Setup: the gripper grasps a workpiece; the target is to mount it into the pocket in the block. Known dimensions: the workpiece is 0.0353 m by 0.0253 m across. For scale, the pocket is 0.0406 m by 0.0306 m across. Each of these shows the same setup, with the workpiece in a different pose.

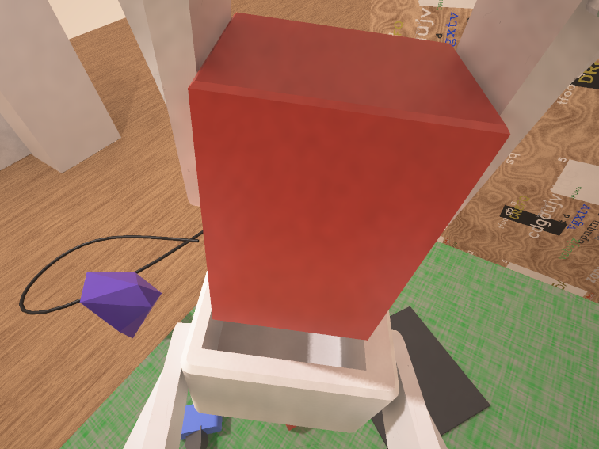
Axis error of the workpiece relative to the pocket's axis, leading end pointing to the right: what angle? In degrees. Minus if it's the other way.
0
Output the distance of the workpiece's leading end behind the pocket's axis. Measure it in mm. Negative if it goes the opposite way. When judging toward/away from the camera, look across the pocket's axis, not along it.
0.0
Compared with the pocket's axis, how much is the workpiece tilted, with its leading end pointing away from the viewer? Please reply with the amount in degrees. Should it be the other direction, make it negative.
0
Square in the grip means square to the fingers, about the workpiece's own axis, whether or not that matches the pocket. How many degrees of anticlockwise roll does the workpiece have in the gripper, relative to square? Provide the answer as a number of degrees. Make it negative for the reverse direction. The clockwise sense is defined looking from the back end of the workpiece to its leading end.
0
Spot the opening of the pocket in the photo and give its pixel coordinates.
(289, 303)

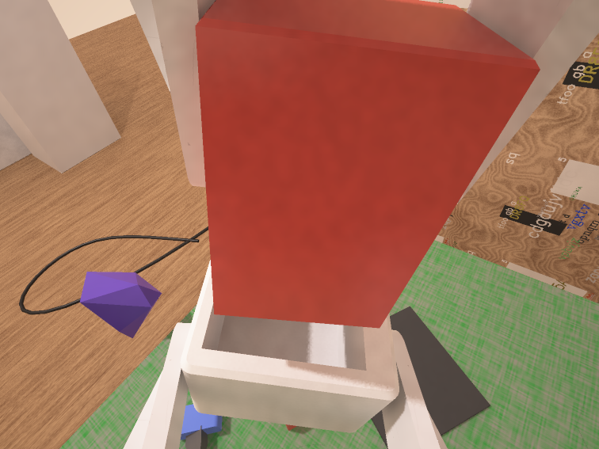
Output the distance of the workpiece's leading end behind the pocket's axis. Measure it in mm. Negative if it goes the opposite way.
-0.7
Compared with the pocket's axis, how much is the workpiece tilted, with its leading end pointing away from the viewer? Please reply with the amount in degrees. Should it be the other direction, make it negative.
-3
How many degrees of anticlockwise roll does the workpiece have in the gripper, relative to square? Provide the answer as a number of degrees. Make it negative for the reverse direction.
0
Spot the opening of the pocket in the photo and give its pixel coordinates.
(289, 303)

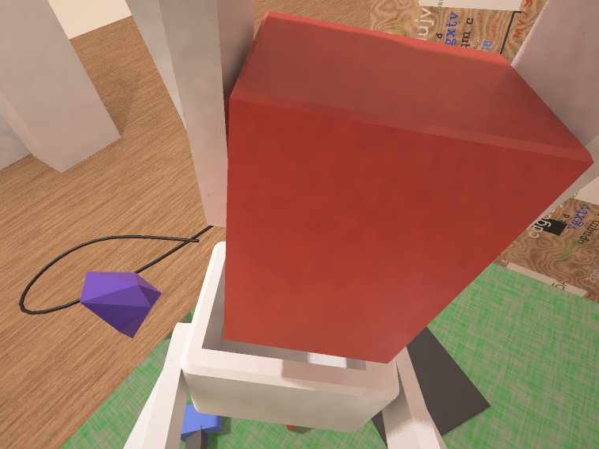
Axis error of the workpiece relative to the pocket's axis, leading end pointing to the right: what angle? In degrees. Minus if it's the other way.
-2
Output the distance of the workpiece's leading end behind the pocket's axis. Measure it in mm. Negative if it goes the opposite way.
-4.4
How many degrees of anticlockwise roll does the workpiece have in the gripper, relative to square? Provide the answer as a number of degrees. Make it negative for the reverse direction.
0
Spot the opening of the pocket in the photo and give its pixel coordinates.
(289, 303)

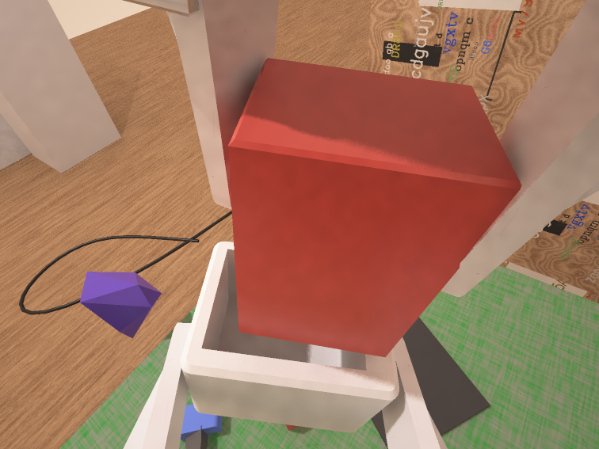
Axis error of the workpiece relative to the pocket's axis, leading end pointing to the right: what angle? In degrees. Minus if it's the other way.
1
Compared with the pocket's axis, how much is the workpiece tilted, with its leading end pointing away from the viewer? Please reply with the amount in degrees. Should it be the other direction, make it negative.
1
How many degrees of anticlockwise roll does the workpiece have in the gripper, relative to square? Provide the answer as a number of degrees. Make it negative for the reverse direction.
15
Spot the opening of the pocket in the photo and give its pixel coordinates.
(289, 303)

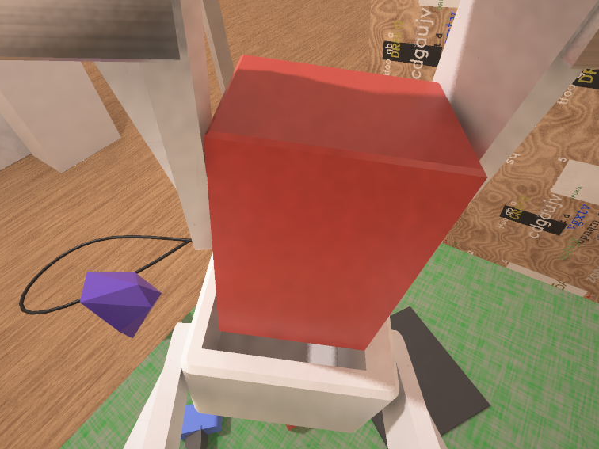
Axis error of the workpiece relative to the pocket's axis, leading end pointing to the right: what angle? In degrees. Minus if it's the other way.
0
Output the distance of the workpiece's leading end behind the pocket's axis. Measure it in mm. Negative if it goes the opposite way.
0.5
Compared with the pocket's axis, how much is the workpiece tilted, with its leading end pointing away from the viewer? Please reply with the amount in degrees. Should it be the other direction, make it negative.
0
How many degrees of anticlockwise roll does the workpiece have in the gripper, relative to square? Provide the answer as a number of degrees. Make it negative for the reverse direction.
-12
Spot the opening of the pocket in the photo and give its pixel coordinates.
(289, 303)

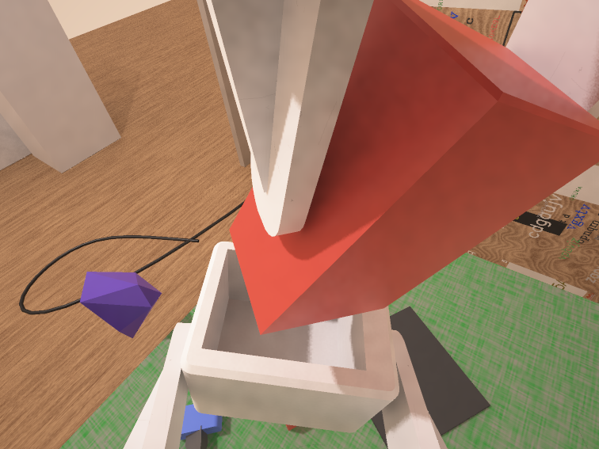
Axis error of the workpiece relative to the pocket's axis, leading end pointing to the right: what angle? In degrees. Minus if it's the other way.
-19
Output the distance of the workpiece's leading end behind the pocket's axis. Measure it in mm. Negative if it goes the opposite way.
1.2
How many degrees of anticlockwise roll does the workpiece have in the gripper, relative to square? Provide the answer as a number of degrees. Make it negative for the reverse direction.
1
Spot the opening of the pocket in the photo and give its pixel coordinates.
(289, 303)

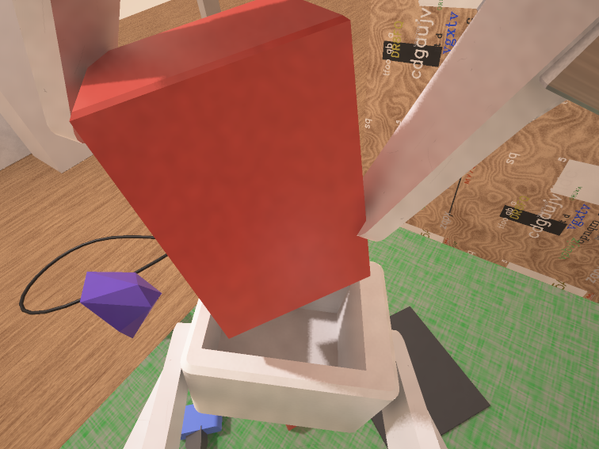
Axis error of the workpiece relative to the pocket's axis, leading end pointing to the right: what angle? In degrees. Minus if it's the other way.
19
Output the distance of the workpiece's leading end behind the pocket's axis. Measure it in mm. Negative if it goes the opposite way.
2.9
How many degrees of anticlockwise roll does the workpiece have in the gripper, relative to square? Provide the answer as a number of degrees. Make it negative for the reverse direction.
24
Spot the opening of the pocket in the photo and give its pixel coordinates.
(289, 303)
